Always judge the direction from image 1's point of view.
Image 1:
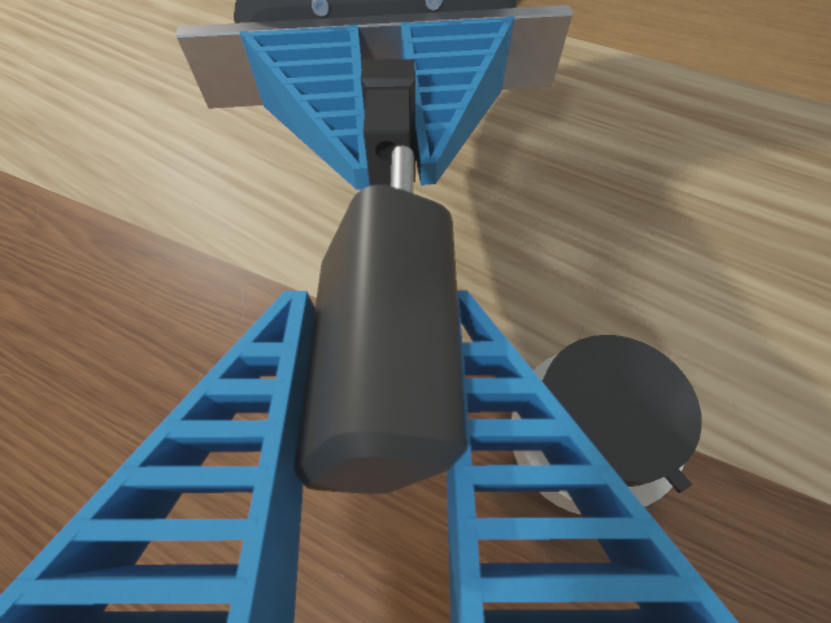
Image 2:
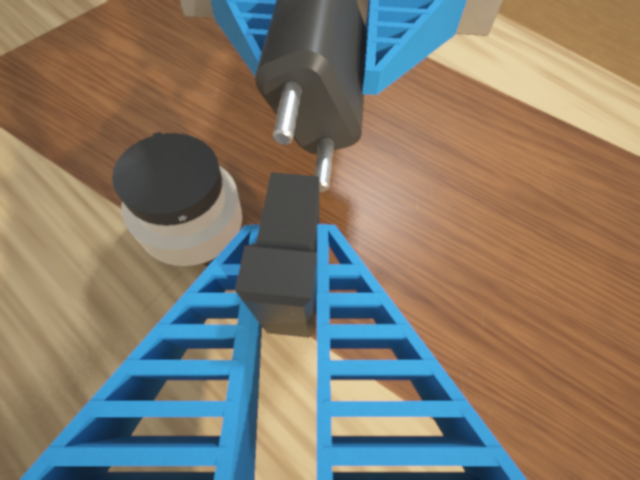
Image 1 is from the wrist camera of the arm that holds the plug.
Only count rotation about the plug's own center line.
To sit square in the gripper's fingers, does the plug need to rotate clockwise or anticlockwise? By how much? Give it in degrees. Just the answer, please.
26 degrees anticlockwise

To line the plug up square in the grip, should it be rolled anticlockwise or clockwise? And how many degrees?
26 degrees anticlockwise
